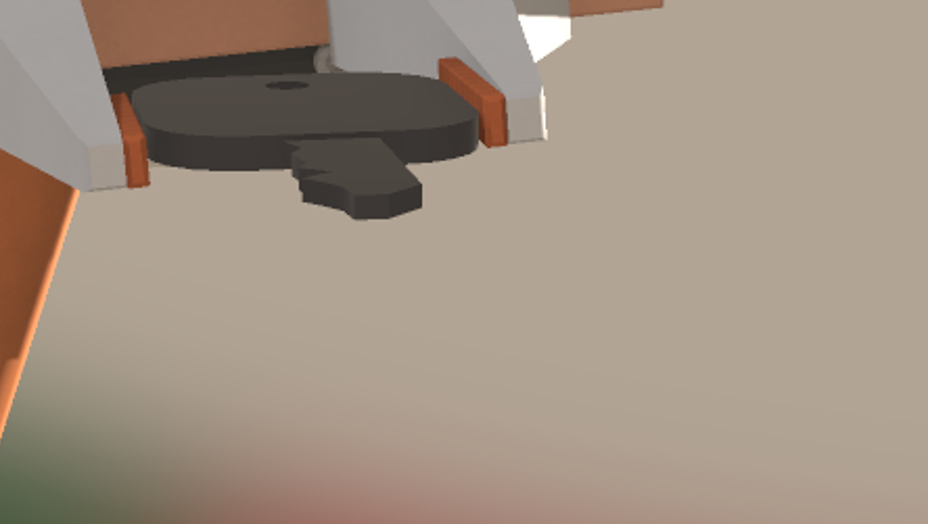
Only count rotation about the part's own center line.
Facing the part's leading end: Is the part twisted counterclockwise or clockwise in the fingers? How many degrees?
clockwise, 4 degrees
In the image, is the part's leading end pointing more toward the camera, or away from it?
toward
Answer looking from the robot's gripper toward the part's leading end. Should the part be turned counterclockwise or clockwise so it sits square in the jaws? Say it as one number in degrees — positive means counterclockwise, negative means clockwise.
-4
